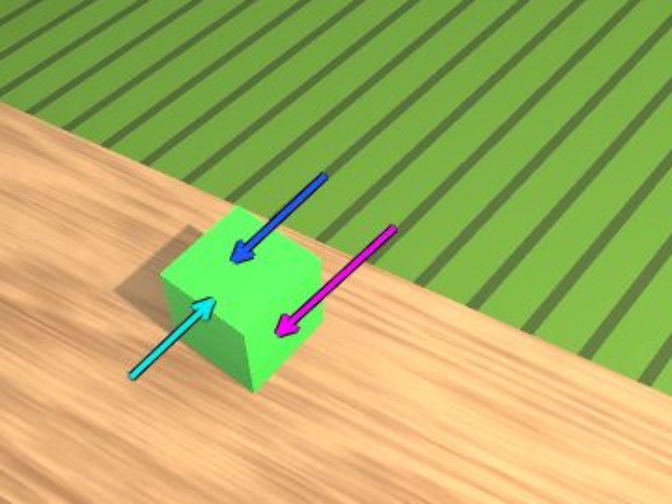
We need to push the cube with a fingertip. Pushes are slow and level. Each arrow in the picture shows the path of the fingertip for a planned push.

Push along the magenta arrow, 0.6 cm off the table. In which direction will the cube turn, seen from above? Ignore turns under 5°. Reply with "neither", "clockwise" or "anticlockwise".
clockwise
